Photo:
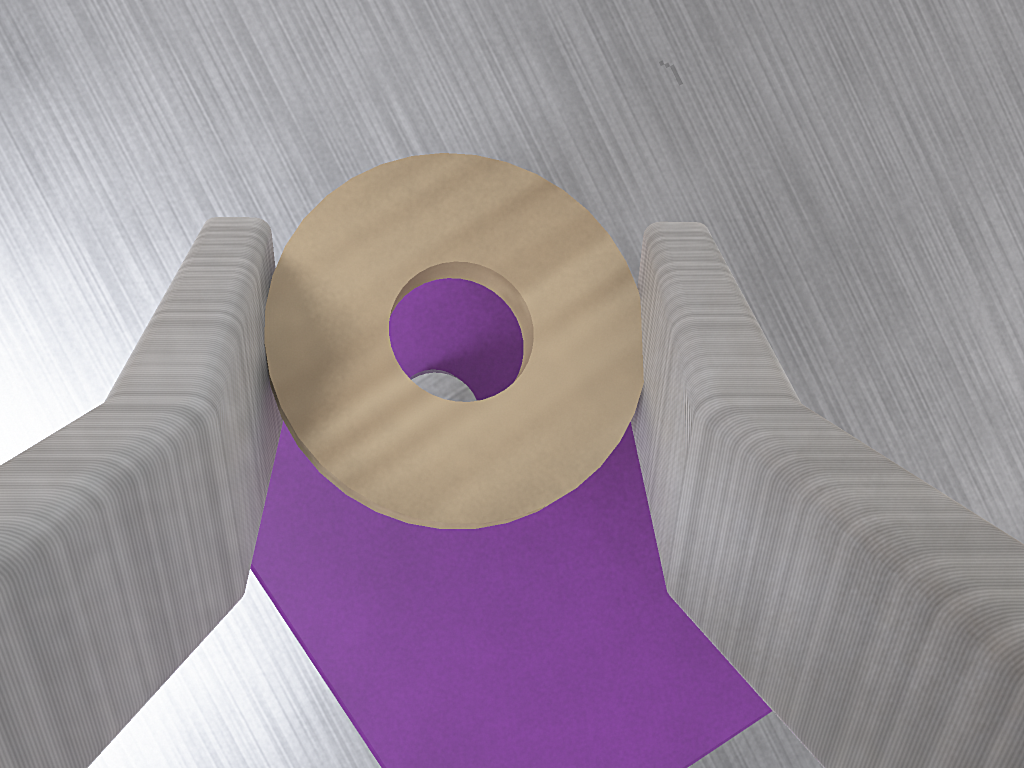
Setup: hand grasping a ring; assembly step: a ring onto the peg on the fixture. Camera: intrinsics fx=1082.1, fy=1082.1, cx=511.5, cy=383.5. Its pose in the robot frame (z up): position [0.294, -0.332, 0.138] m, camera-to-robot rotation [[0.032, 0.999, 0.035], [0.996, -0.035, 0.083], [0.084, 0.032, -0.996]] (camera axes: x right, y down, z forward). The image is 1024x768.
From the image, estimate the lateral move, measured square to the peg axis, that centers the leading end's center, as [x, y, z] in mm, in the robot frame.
[9.7, -1.5, 0.0]

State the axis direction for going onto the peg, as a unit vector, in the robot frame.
[0.00, 0.00, -1.00]

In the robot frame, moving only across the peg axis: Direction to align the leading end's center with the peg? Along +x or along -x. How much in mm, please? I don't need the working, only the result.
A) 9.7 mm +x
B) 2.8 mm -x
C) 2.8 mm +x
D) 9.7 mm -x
A

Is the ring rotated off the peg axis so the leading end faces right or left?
left

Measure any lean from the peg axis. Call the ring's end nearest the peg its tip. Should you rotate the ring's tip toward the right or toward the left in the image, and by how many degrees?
Toward the right, 7°

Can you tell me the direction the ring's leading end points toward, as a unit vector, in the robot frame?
[0.27, -0.12, -0.96]

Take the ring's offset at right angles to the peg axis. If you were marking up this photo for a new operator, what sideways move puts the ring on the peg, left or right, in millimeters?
Left, 1.2 mm

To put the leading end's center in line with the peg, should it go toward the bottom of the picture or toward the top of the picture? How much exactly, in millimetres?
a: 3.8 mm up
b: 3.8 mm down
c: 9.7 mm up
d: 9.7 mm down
d

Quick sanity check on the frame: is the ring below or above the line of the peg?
Above

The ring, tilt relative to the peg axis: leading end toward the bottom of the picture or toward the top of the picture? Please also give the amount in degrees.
down, 16°

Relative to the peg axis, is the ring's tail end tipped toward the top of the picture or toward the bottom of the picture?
up
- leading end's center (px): (455, 344)
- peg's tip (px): (435, 417)
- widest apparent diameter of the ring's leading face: 370 px
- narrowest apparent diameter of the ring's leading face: 349 px
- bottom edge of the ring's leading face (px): (463, 529)
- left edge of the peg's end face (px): (390, 417)
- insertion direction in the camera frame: [-0.08, -0.03, 1.00]
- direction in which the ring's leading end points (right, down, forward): [-0.19, 0.24, 0.95]
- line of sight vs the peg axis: 4°

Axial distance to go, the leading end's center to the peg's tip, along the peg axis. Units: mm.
Unclear from nearly end-on: roughly 37 to 53 mm. A look from the side would settle it.
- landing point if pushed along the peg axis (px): (443, 346)
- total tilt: 17°
